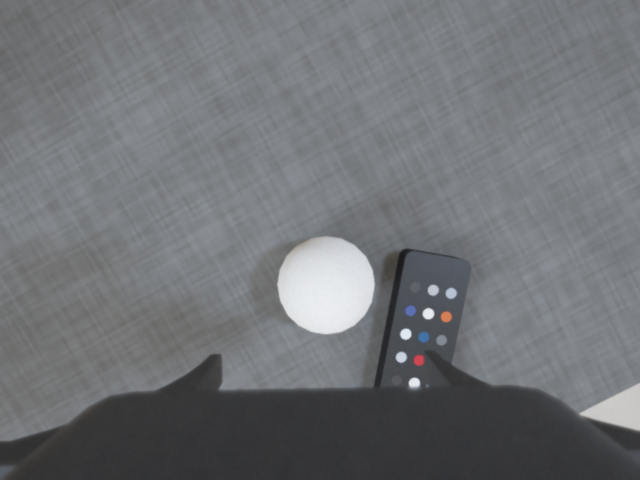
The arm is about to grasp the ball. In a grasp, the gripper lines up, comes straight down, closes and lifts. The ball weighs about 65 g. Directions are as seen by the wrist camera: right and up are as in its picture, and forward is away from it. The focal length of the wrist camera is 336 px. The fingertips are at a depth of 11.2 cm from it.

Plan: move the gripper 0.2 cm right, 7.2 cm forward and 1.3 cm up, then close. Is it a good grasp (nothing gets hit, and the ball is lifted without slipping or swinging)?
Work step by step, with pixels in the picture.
Open fingertips: (264, 294) and (386, 292)
Their height above the table: 5.4 cm
Way in: clear.
The fingers overlap it by 0.6 cm from their tips.
They meet a corner or a slope.
That's too steep for friction to hold.
Answer: No
